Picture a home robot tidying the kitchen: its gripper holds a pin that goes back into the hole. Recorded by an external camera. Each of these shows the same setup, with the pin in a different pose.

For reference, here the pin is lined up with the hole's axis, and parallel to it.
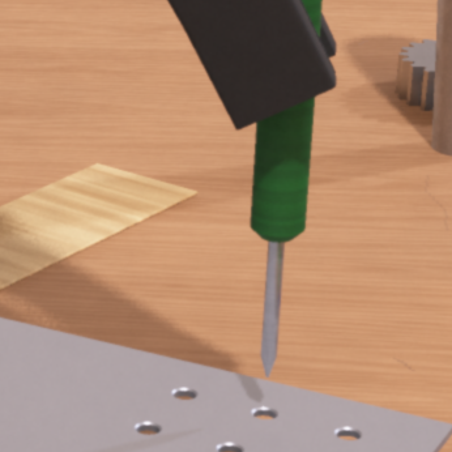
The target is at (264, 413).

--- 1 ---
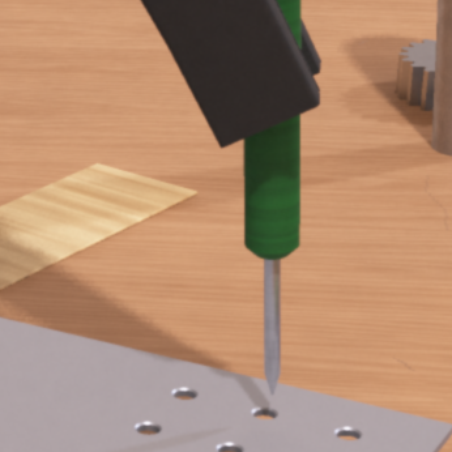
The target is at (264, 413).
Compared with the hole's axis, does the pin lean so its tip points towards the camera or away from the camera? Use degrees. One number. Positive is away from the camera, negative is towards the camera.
0
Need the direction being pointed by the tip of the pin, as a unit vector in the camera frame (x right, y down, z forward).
[0.08, 0.91, 0.41]

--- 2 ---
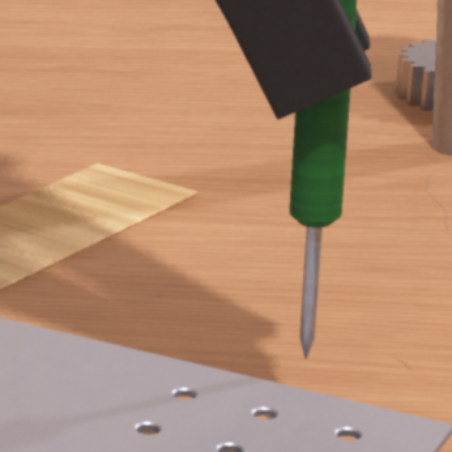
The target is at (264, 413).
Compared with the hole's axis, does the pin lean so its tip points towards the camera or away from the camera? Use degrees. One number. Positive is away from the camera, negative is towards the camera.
-2
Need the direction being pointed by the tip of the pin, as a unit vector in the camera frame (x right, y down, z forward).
[0.02, 0.92, 0.40]

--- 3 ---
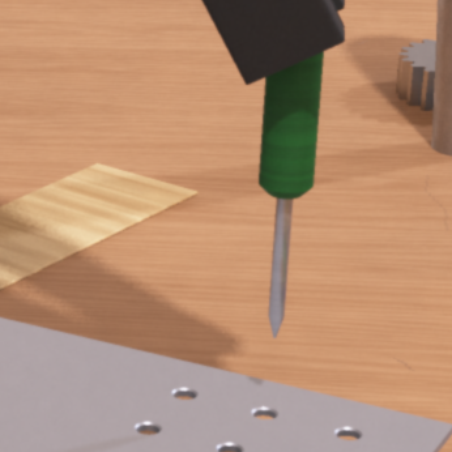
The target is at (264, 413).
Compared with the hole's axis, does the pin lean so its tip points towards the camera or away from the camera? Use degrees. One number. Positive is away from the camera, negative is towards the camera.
-2
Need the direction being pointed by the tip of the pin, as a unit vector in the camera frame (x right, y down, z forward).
[0.01, 0.92, 0.39]

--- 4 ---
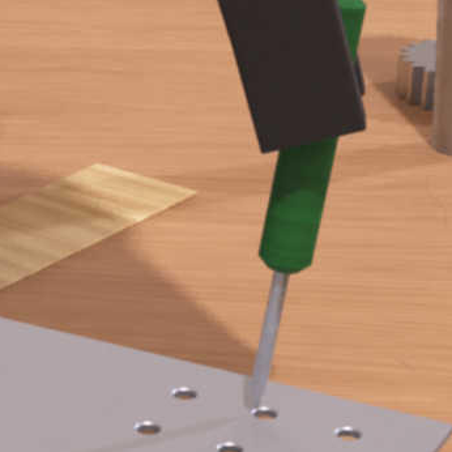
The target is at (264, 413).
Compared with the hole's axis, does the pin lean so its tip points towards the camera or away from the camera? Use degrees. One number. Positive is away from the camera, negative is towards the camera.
-5
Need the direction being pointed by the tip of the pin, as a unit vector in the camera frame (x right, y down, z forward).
[-0.12, 0.92, 0.37]

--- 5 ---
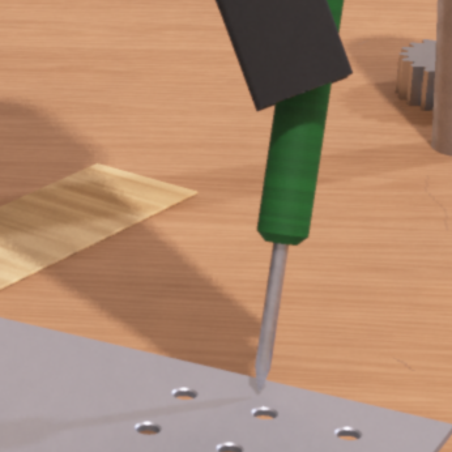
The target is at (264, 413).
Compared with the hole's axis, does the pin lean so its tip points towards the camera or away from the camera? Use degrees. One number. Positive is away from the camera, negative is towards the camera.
-20
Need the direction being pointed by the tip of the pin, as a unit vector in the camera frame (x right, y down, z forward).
[-0.13, 0.99, 0.11]

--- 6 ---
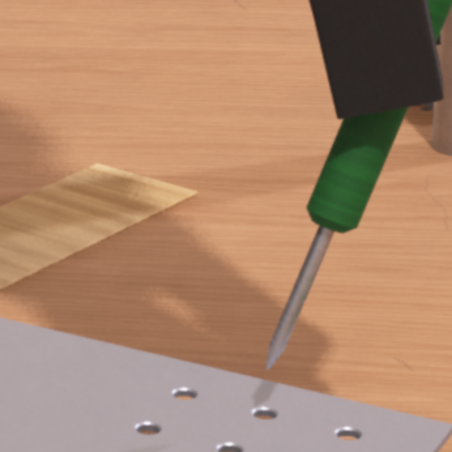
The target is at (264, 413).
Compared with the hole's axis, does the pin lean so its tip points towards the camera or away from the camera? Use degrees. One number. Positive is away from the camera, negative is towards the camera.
-15
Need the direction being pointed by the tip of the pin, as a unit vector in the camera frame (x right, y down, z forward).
[-0.34, 0.91, 0.23]

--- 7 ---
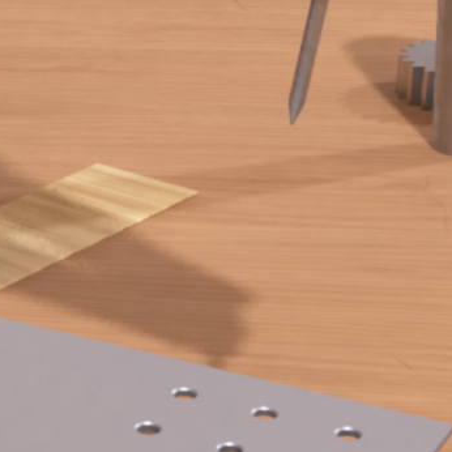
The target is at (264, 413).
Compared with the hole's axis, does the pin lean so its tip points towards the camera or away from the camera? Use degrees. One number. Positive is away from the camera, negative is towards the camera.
3
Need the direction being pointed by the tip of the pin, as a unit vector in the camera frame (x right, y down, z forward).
[-0.11, 0.86, 0.49]
